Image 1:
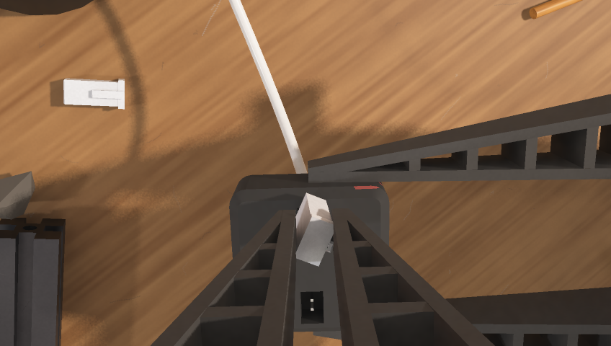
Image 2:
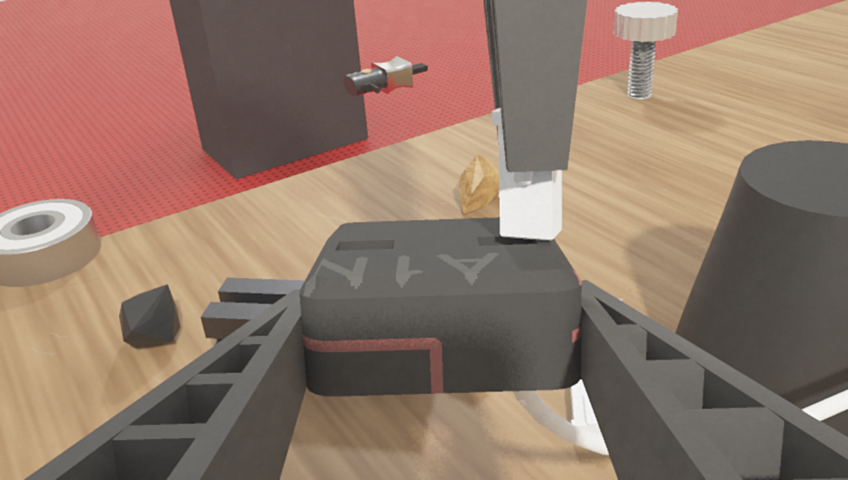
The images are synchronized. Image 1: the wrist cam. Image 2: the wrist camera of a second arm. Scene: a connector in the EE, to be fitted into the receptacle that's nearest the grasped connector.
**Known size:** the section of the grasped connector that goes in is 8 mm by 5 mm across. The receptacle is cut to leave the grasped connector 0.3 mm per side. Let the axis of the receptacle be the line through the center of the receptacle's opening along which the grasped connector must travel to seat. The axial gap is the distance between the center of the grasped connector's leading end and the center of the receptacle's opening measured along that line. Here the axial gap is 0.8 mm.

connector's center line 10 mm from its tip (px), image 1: [312, 226]
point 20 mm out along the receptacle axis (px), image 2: [504, 107]
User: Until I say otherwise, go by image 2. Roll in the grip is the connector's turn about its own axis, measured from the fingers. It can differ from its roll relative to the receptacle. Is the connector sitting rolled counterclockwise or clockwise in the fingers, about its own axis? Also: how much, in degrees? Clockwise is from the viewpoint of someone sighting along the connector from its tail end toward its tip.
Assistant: 25° clockwise
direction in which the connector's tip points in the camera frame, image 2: [0.06, 0.95, 0.30]
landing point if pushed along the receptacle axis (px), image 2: [531, 239]
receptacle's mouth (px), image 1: [309, 225]
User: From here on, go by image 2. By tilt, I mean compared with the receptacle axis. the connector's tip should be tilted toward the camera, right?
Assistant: yes
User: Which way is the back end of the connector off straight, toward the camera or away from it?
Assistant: Toward the camera, by 4°.
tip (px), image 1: [309, 211]
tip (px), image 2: [531, 234]
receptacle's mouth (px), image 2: [506, 240]
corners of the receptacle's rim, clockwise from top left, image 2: [477, 236], [532, 235], [537, 243], [479, 245]
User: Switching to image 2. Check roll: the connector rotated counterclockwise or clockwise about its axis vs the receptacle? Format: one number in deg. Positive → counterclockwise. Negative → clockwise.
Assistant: -25
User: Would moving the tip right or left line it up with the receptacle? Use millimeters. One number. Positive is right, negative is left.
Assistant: -3.7
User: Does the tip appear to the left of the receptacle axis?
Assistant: no
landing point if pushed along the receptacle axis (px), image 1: [309, 210]
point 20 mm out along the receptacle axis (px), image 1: [309, 258]
